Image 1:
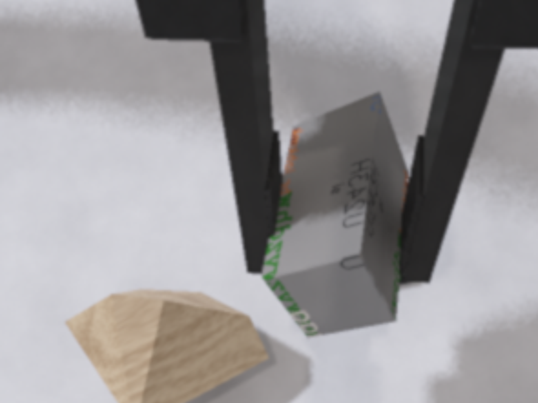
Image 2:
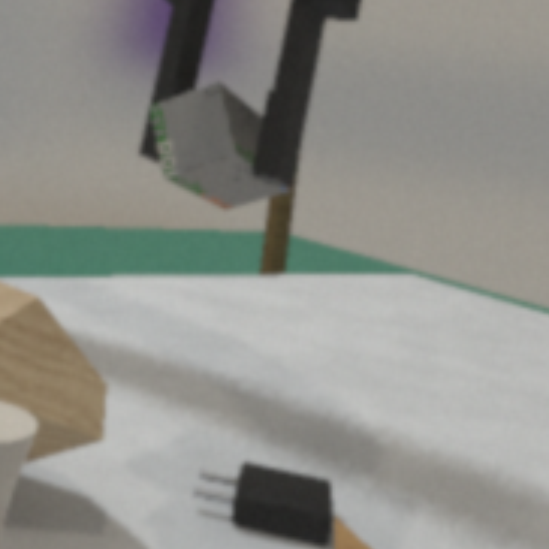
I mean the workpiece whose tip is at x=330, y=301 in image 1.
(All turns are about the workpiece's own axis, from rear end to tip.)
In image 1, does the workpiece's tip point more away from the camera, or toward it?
Toward

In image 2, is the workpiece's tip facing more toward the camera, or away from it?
Toward

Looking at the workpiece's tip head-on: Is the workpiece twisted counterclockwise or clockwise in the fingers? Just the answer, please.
Counterclockwise

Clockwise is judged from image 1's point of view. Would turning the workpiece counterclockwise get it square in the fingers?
No

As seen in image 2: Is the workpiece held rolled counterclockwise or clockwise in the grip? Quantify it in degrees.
Counterclockwise, 26°
